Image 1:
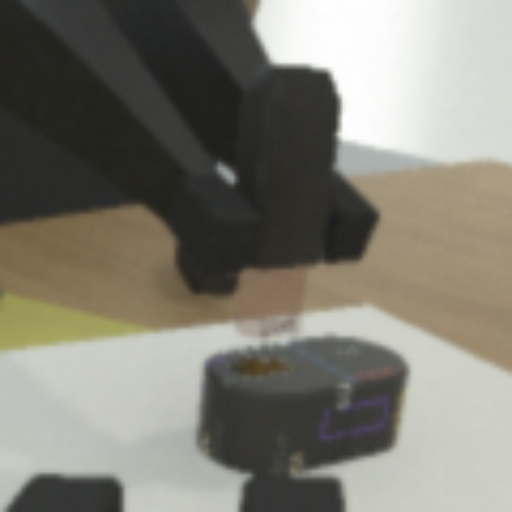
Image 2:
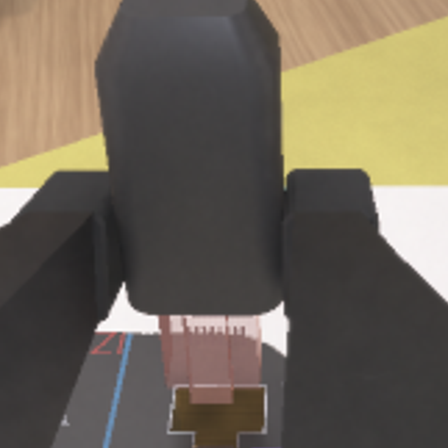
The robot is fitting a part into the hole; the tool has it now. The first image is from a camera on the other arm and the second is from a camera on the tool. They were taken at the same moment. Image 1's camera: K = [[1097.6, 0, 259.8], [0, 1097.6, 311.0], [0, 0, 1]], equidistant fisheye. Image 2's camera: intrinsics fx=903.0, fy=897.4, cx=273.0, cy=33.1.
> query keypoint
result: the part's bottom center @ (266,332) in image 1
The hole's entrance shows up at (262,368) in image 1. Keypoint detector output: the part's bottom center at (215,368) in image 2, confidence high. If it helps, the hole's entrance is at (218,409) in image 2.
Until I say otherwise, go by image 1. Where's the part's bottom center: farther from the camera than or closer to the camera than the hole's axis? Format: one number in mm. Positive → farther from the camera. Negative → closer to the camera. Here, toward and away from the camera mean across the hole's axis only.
0
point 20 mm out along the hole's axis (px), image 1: (273,273)
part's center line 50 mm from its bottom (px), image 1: (295,82)
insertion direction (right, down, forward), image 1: [-0.11, 0.94, 0.31]
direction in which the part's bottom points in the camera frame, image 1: [-0.11, 0.94, 0.31]
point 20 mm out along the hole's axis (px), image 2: (209,298)
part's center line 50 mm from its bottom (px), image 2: (186,25)
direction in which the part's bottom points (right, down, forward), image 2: [0.03, 0.87, 0.48]
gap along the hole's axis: 8 mm
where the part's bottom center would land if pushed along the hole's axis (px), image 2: (218,409)
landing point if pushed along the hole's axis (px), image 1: (262,368)
